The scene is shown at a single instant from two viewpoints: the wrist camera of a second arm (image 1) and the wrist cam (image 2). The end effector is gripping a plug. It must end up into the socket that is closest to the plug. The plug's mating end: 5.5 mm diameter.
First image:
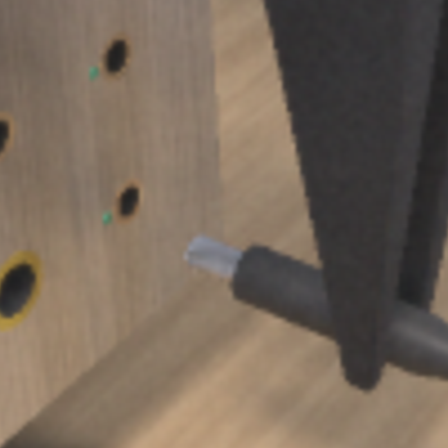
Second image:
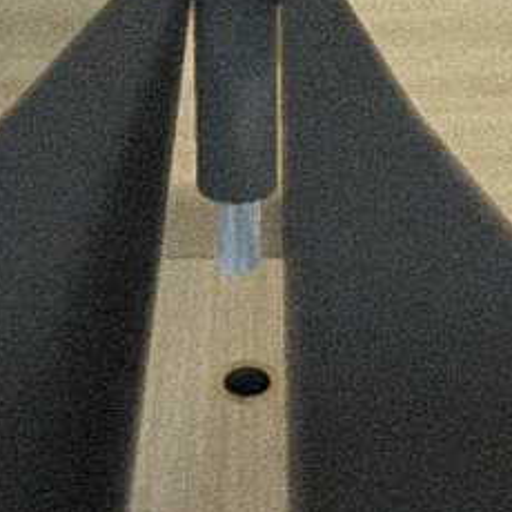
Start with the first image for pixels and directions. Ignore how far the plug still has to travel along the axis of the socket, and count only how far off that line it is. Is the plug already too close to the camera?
No

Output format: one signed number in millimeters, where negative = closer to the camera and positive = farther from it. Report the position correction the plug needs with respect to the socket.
-5

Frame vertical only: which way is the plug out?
Toward the bottom

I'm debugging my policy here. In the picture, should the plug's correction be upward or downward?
Upward

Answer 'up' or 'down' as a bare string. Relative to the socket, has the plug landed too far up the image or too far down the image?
down
